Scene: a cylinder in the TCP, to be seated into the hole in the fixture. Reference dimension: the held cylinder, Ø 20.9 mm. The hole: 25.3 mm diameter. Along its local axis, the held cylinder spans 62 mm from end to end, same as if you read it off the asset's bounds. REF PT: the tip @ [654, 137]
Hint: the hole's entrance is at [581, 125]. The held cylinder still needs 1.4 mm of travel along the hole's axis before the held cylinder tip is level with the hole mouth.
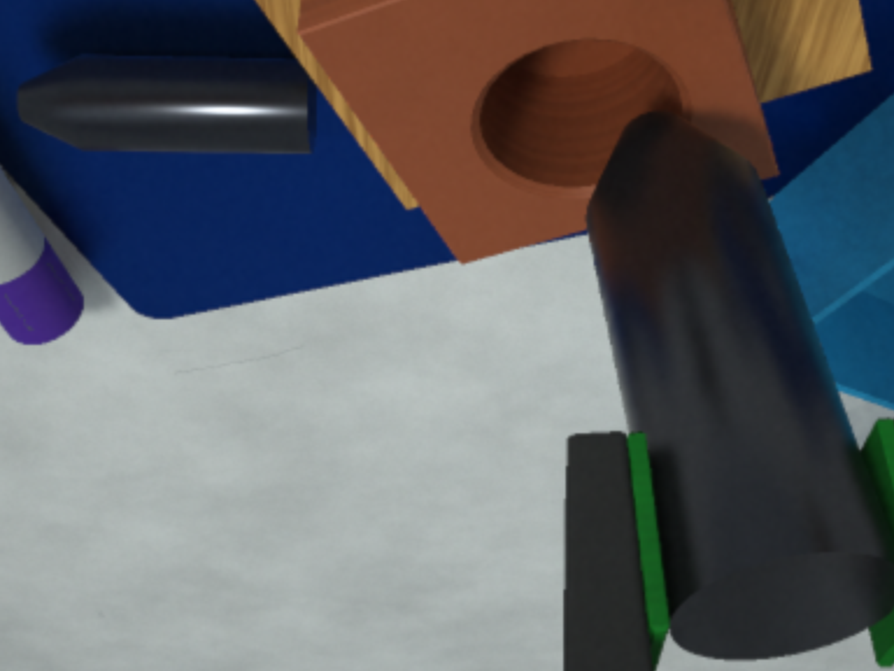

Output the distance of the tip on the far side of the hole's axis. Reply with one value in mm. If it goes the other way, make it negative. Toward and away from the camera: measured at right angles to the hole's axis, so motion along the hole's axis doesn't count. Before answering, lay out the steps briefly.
Tip at [654, 137], hole at [581, 125]
Gap along the axis ≈ 1.4 mm
Pushed straight in, it lands at [652, 129]
Its miss has a component of 15.4 px away from the camera
Scale that way ≈ 5.69 px/mm
Offset = 15.4 / 5.69 = 2.7 mm
=> 2.7

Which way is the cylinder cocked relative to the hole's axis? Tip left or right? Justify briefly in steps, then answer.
Tip at [654, 137]
50 mm back along its center line: [754, 492]
If it were straight, that would be at [719, 508]
The difference has a component of 36.2 px right
At about 10.64 px/mm, that's 36.2 / 10.64 = 3.4 mm
Its rear end leans asin(3.4 / 50) = 4° that way, so its tip points left
=> Left

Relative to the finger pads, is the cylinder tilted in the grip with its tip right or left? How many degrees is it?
3° left

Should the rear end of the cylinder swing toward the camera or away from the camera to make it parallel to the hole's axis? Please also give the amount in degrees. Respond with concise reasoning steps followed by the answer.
If it were straight, the cylinder would be seen about 46° from end-on
It's seen about 44° from end-on
Its rear end leans 46 - 44 = 2° toward the camera, so its tip points away from the camera
=> 2° away
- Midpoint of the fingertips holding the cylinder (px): [747, 461]
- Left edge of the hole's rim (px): [482, 140]
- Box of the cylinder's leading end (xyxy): [619, 110, 688, 162]
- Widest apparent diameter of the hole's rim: 203 px
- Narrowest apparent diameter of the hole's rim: 145 px
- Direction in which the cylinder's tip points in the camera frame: [-0.12, -0.73, 0.68]
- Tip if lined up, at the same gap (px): [582, 132]
